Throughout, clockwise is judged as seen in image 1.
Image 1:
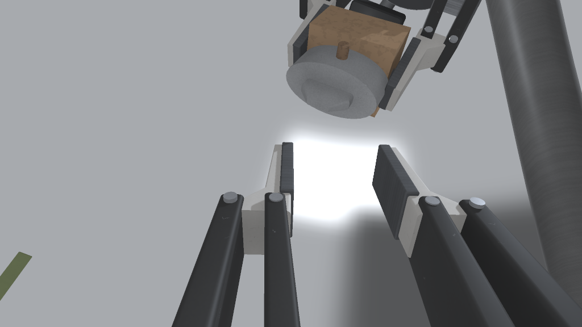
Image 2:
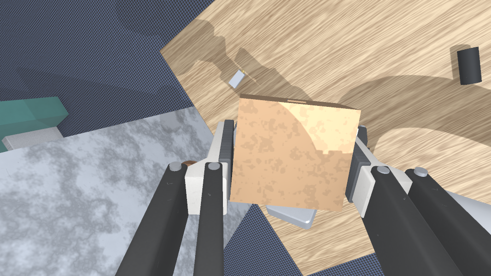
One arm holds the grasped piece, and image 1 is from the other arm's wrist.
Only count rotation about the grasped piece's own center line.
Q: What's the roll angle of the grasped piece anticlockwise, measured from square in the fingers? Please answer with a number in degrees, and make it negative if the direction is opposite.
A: +4
